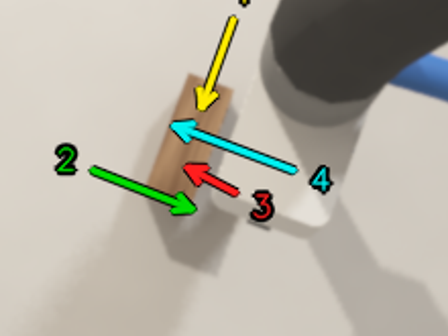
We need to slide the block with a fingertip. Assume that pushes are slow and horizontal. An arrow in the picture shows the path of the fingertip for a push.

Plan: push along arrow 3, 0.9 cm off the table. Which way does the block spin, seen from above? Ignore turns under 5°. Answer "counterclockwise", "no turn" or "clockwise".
clockwise
